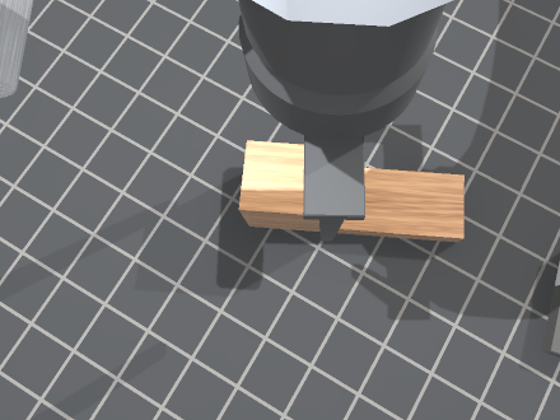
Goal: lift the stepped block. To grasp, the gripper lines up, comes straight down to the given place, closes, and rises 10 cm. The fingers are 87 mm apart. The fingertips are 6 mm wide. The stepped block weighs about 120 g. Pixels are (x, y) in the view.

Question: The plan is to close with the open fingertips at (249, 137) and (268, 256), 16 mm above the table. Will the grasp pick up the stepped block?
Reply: Yes
